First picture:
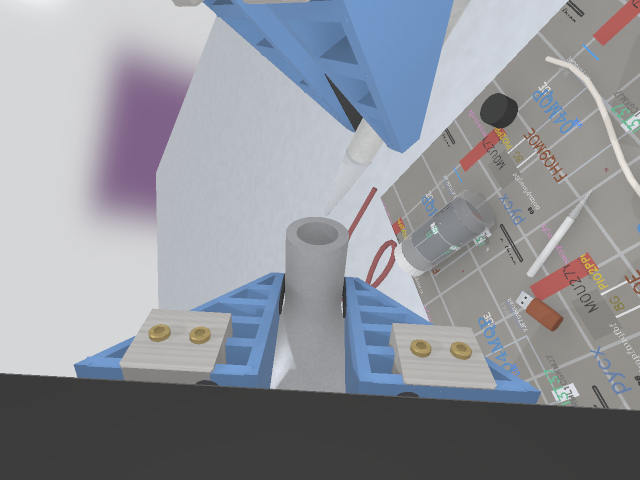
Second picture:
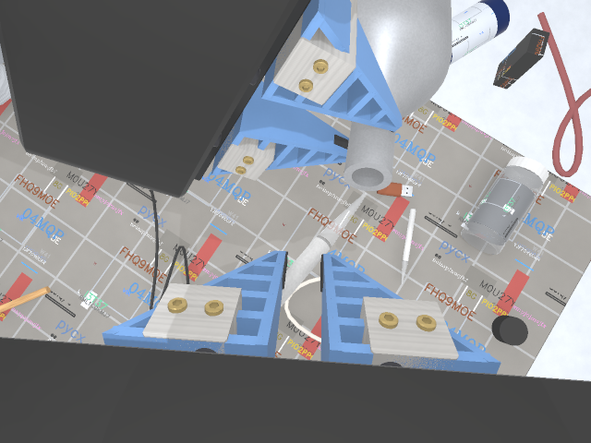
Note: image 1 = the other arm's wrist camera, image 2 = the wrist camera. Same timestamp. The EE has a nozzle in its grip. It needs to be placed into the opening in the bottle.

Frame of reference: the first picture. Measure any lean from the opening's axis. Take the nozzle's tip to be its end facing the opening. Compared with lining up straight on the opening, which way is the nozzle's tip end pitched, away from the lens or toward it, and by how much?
Away from the lens, 25°

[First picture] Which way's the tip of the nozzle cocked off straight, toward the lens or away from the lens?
Away

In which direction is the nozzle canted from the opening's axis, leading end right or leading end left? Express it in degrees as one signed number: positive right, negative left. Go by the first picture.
-14

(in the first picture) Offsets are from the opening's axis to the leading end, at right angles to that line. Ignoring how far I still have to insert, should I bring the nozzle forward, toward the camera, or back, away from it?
I should bring it forward.

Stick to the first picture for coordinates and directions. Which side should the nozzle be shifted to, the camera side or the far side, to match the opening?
The camera side, 1.2 mm.
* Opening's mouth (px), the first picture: (317, 233)
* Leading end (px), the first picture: (326, 214)
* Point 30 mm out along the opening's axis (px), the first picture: (324, 126)
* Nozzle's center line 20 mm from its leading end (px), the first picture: (351, 168)
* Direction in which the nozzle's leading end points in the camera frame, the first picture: [-0.28, 0.47, 0.83]
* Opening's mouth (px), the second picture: (367, 177)
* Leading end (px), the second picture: (365, 193)
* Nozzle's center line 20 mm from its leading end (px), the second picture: (332, 232)
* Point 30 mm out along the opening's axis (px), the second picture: (359, 251)
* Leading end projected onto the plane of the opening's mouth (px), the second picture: (366, 181)
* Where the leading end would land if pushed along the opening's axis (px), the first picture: (324, 231)

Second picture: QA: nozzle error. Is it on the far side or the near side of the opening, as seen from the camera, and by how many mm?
Far side, 2.3 mm

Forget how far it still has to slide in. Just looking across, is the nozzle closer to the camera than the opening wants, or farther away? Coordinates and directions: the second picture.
farther away
